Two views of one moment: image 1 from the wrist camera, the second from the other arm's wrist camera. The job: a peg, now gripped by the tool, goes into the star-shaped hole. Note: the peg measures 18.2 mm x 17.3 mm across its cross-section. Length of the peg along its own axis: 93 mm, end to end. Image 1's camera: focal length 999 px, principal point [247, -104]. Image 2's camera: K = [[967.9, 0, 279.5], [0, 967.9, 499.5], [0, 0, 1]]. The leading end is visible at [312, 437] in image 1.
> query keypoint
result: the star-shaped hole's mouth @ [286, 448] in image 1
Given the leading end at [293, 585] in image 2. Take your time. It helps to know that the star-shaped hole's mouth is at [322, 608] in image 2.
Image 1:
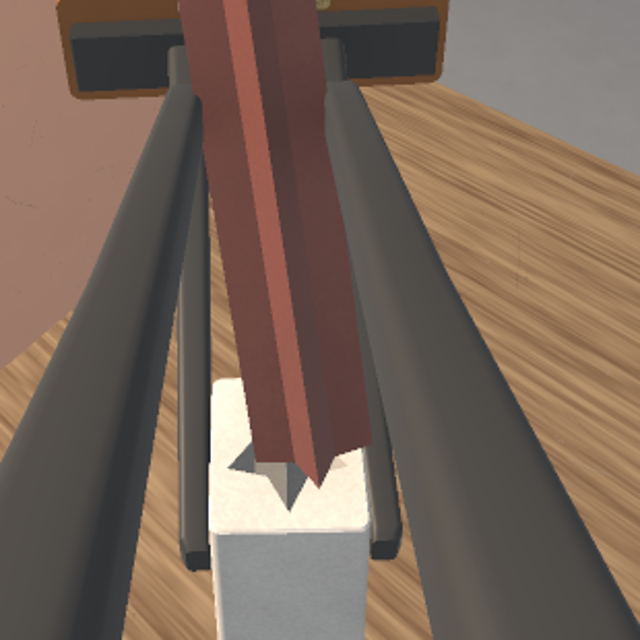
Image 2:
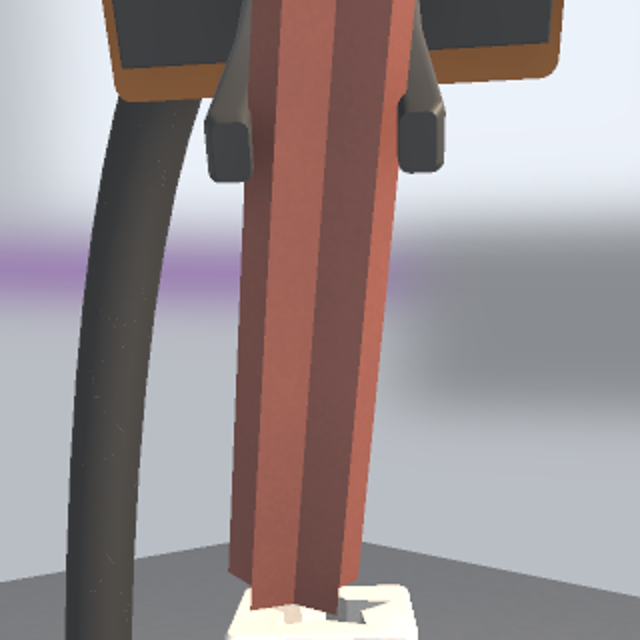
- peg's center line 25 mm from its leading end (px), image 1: [292, 303]
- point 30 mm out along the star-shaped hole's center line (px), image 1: [285, 322]
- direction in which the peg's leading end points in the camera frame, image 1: [0.14, 0.95, 0.27]
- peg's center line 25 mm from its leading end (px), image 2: [305, 411]
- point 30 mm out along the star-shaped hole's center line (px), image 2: [315, 388]
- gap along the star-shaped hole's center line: 3 mm
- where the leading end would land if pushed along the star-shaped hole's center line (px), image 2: [294, 608]
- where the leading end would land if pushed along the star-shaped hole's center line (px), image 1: [312, 450]
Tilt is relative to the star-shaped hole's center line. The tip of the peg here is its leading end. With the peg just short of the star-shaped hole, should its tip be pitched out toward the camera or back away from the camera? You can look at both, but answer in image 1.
Back away from the camera
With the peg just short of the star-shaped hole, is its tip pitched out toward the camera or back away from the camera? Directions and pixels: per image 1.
Out toward the camera
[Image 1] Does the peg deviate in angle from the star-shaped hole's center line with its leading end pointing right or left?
right
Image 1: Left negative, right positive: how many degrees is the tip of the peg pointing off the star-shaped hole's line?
6.9°
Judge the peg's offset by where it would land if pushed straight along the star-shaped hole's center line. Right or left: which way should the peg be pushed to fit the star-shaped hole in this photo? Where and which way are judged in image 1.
It should be pushed to the left.
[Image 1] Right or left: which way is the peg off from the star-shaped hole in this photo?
It's off to the right.
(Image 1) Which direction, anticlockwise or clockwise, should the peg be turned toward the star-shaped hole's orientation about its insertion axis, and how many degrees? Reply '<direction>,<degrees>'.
clockwise,3.7
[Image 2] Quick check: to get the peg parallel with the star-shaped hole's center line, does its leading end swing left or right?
right
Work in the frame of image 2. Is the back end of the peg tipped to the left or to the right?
right
